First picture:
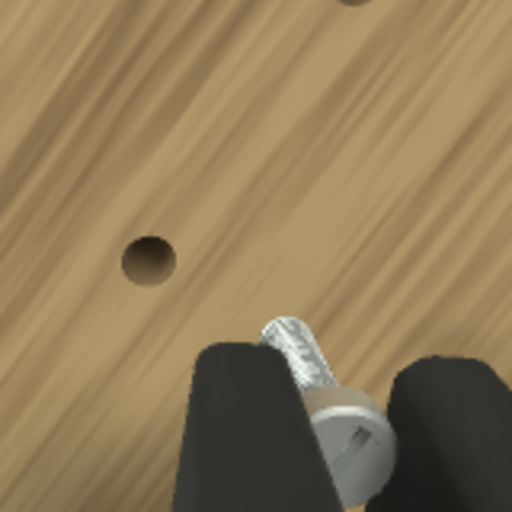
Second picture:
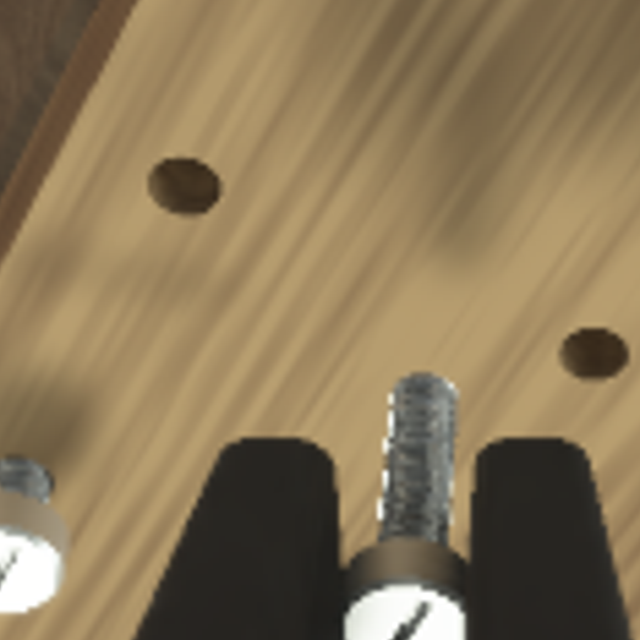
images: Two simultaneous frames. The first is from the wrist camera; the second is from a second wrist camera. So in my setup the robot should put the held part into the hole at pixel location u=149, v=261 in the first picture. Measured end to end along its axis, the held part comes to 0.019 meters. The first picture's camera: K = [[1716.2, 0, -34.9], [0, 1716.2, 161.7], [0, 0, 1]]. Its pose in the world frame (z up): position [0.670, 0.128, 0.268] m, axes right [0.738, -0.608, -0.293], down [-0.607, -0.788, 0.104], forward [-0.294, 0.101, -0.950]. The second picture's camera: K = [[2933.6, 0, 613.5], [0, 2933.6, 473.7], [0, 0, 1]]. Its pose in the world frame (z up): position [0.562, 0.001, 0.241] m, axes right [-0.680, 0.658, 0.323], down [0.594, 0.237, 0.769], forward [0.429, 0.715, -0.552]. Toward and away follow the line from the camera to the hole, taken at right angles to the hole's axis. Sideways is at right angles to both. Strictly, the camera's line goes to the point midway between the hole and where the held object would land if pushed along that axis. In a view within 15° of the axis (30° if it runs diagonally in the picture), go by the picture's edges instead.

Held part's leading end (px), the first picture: (285, 339)
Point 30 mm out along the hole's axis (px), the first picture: (206, 441)
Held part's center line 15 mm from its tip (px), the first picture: (329, 431)
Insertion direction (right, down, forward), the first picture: [-0.02, -0.32, 0.95]
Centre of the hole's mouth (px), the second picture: (593, 354)
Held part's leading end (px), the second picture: (424, 395)
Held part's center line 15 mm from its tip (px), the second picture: (410, 577)
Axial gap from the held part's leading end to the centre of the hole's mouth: 7 mm
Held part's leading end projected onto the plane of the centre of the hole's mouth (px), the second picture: (430, 319)
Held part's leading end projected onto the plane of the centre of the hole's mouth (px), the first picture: (268, 303)

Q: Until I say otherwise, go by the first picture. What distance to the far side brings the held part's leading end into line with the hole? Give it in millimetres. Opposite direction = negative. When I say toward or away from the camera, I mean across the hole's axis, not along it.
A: -7

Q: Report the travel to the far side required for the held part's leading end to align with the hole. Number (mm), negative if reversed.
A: -7

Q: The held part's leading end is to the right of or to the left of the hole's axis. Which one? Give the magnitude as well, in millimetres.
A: Right, 8 mm

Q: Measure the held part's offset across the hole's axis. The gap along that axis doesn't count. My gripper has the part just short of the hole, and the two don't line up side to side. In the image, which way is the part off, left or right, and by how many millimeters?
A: Right, 8 mm

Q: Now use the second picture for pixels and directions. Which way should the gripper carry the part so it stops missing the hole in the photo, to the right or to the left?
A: It should carry it to the right.

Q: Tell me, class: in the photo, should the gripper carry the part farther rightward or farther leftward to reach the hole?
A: It should carry it farther rightward.
